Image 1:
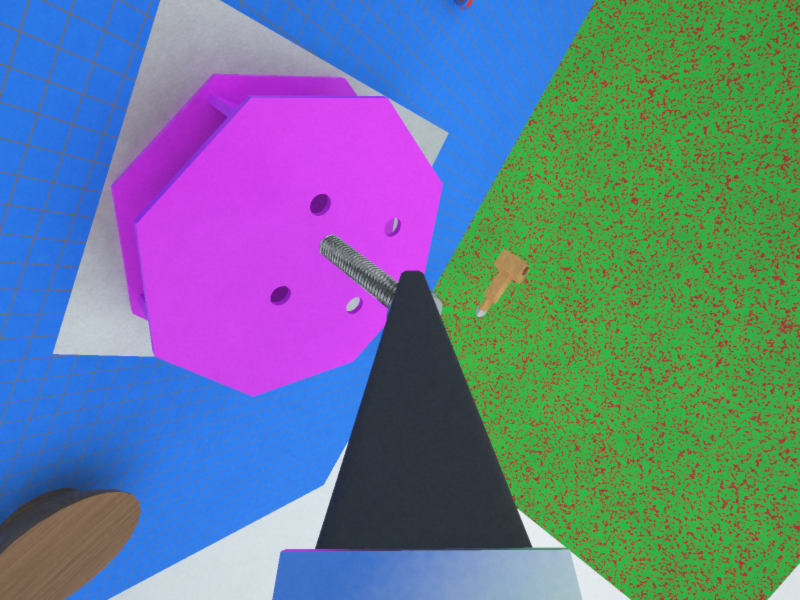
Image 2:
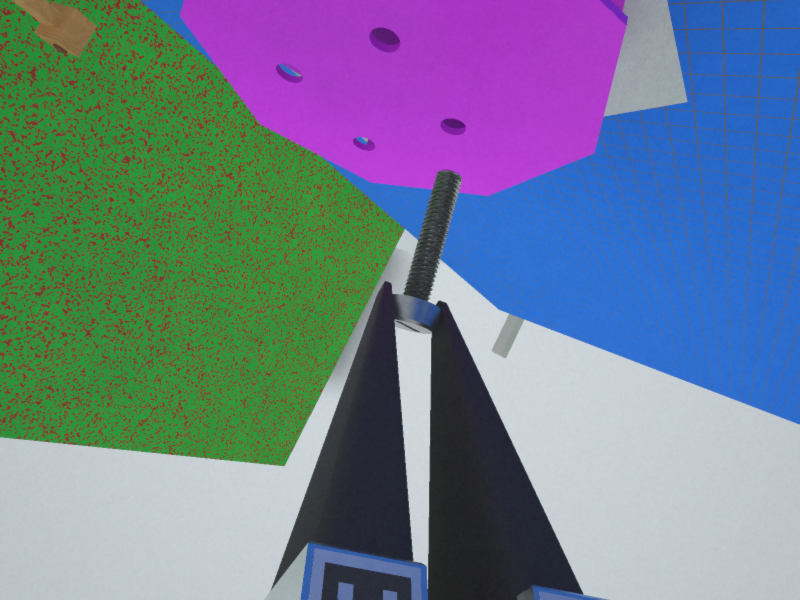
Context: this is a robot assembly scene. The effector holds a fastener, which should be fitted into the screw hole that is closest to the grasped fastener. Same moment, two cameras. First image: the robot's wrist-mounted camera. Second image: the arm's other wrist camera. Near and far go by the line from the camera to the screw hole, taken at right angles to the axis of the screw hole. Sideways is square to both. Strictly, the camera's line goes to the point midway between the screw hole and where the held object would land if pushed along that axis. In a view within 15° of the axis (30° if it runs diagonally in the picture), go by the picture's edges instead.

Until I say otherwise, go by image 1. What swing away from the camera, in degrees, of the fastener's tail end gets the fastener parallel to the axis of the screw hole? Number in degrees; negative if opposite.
-2
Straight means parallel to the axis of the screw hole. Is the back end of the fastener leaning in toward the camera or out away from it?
away
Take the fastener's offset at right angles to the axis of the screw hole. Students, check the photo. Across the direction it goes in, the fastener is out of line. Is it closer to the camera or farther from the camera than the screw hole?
Closer
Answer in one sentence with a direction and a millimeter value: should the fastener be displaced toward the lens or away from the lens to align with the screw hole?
It should be displaced 5 mm away from the lens.
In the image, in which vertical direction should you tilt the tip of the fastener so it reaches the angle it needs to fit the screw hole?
Up
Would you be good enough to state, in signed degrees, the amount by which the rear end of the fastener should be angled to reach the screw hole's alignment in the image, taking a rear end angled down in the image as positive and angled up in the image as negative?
+2°
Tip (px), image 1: (328, 244)
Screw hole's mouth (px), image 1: (320, 204)
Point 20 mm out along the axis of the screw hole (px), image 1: (350, 228)
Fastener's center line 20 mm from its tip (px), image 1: (365, 273)
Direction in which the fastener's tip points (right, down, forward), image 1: [-0.64, -0.50, 0.59]
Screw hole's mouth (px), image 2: (453, 126)
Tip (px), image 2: (449, 175)
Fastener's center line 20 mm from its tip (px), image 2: (432, 238)
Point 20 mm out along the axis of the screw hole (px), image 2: (439, 181)
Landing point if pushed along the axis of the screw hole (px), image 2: (465, 109)
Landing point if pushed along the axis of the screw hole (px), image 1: (295, 215)
